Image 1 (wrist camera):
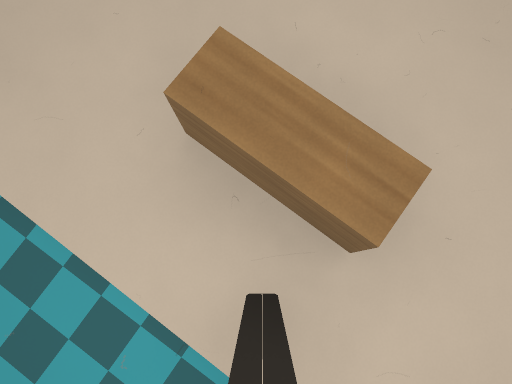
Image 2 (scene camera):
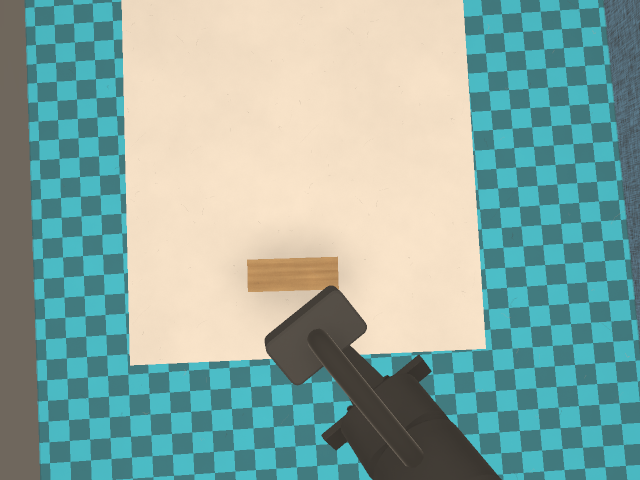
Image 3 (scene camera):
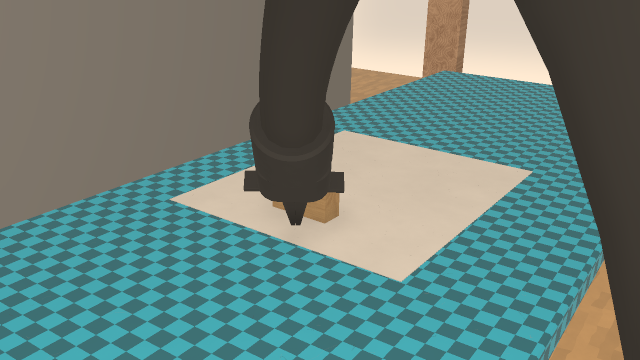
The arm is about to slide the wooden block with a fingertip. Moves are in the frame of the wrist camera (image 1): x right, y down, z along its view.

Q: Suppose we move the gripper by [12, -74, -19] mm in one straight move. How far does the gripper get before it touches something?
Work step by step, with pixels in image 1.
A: Path of the gripper's tip: [262, 300] to [304, 57]
Height above the table: 8 mm to 41 mm
After 34 mm, a finger hits the wooden block at [295, 194].
Answer: About 34 mm

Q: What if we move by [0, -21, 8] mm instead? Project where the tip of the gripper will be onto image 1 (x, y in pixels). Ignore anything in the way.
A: [261, 234]
